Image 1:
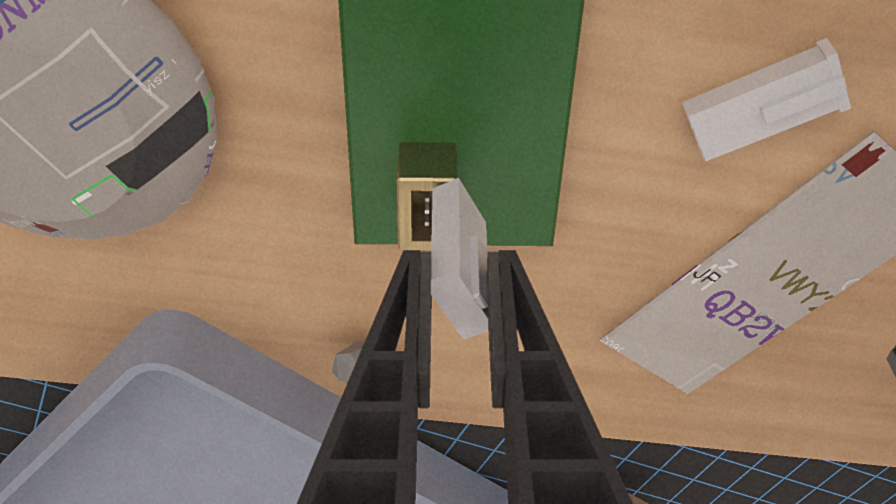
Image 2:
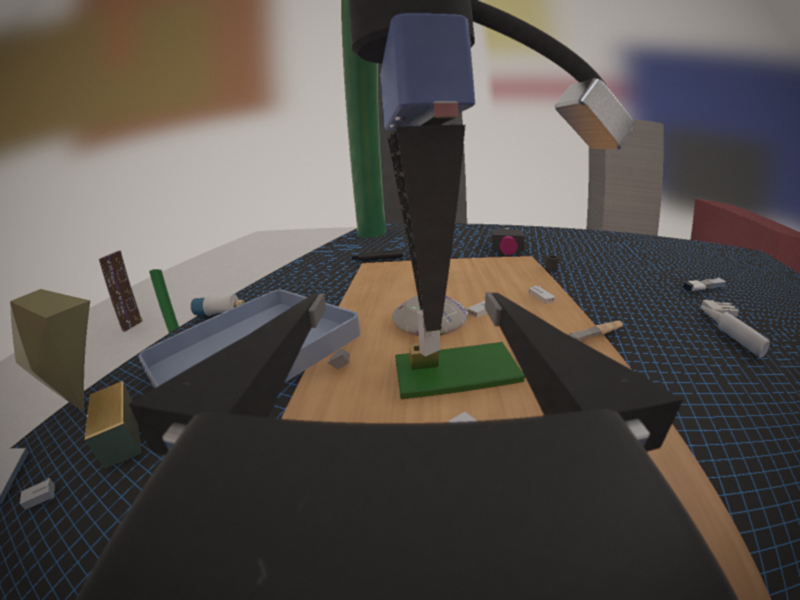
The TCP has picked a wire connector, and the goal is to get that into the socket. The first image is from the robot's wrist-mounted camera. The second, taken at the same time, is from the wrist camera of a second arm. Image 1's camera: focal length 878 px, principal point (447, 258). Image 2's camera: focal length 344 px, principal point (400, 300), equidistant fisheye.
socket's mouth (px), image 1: (426, 216)
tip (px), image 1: (459, 204)
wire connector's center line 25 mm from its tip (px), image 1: (461, 293)
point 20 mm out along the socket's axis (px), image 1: (425, 286)
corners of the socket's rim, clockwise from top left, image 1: (410, 190), (443, 191), (442, 241), (411, 241)
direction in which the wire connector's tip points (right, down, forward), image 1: [0.00, -0.65, 0.76]
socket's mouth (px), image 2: (423, 347)
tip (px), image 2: (430, 351)
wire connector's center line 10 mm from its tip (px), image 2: (429, 338)
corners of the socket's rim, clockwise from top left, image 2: (413, 346), (432, 344), (433, 349), (414, 351)
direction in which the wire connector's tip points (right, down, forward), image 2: [0.07, 0.92, 0.39]
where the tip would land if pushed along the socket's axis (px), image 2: (430, 352)
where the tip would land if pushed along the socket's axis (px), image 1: (459, 203)
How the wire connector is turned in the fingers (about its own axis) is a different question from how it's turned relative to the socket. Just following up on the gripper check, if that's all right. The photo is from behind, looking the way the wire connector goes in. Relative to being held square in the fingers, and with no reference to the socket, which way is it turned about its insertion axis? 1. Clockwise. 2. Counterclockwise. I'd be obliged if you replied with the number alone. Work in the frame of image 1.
2
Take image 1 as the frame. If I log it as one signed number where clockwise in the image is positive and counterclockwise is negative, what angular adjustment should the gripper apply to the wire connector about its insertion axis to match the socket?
28°
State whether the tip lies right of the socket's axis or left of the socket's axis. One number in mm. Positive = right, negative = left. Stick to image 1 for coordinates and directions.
6
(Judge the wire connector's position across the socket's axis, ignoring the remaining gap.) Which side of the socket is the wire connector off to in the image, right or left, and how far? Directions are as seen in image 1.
Right, 6 mm
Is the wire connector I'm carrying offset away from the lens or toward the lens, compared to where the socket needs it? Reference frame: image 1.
It's offset toward the lens.
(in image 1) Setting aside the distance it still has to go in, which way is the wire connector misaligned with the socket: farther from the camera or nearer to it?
Nearer
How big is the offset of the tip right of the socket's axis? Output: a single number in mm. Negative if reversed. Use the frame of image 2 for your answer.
4
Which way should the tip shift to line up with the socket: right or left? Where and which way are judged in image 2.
left
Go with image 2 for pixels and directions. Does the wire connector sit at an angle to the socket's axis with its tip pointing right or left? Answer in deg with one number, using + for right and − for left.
0
